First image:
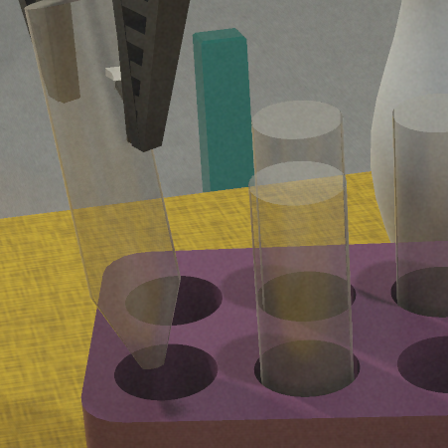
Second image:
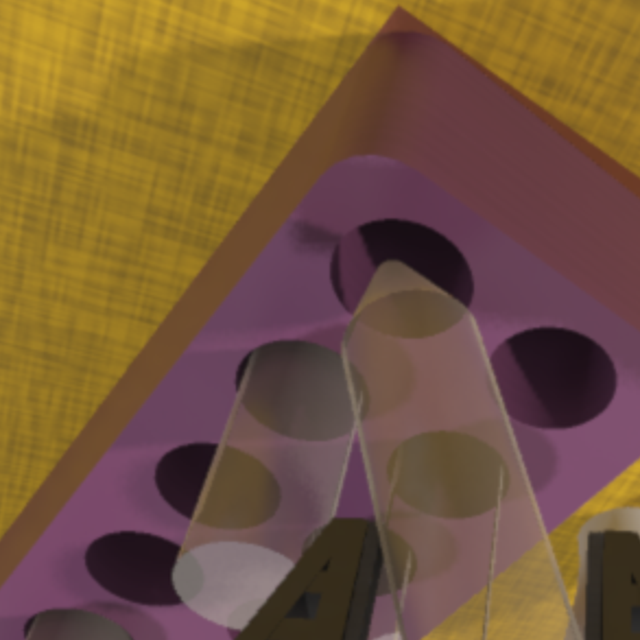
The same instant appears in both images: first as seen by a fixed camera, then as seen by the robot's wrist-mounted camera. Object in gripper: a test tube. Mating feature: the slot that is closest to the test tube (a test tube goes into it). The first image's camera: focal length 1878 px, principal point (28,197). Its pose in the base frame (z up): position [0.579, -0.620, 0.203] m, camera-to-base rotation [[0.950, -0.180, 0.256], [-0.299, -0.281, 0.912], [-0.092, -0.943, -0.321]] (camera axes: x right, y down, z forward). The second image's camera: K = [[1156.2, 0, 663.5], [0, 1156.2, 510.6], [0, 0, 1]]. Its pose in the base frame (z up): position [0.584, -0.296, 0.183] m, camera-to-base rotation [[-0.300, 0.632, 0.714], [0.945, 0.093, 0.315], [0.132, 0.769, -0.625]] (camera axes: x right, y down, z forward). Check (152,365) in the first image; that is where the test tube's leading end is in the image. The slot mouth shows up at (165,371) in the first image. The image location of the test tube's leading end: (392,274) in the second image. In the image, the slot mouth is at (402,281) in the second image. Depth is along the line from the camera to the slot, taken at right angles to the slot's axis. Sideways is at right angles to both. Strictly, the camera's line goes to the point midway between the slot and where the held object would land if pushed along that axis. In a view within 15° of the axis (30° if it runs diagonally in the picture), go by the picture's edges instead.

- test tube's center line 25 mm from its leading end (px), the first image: (127,250)
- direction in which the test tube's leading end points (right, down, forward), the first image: [0.22, 0.96, 0.19]
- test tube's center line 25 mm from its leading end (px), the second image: (421,382)
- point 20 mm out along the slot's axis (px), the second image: (383,362)
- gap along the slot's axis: 3.4 mm
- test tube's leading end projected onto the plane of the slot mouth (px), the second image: (395,261)
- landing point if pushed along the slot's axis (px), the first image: (154,379)
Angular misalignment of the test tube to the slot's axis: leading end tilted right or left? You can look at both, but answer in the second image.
left
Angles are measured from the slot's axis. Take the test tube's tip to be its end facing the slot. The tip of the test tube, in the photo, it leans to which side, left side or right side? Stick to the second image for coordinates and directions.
left
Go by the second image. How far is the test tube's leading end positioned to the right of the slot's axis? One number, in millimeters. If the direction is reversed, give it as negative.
-1.6
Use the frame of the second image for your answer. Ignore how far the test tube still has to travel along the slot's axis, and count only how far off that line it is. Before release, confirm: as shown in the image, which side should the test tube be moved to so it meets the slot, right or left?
Right
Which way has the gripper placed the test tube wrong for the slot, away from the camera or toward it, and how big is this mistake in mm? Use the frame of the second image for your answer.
Toward the camera, 3.2 mm.
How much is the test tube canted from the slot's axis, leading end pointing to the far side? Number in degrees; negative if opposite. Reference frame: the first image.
-15
